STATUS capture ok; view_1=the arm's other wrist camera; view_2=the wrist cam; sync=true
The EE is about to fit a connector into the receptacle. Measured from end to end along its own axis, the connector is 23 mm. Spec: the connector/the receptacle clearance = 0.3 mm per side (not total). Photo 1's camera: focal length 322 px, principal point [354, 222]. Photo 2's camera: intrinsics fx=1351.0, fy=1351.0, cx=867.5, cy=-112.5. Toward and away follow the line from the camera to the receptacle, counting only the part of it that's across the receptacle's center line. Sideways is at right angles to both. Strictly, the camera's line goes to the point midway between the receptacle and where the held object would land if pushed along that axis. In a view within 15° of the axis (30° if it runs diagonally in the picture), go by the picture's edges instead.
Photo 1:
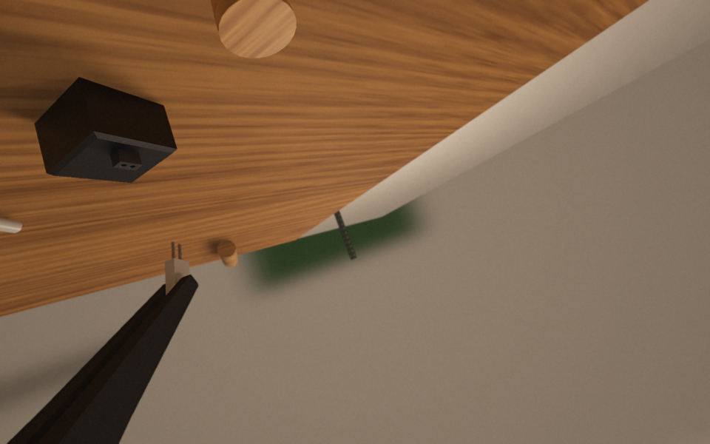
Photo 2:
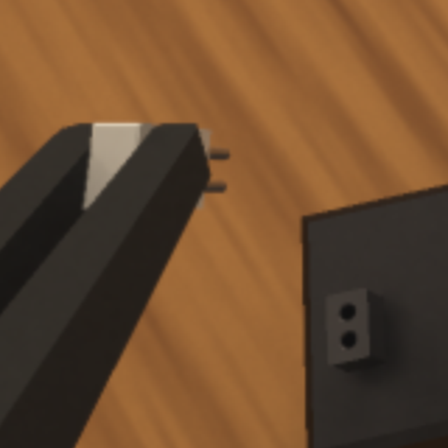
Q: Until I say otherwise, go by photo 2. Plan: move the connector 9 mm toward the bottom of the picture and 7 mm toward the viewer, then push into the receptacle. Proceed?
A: No. Swing the connector's back end 12° toward the top of the picture and 8° away from the viewer, pivoting on its tip. Twist it 13° anticlockwise, as seen from its back end. Then make that move, and push it straight in.
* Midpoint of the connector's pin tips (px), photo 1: [176, 243]
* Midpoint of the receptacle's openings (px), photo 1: [128, 166]
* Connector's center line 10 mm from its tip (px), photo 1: [177, 265]
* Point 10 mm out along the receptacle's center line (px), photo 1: [134, 188]
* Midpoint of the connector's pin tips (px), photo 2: [222, 170]
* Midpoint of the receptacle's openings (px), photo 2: [347, 326]
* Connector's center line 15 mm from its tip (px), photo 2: [151, 167]
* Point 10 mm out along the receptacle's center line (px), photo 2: [316, 312]
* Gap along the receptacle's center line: 34 mm
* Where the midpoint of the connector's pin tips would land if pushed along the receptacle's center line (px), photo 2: [344, 240]
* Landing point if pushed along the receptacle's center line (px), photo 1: [154, 169]
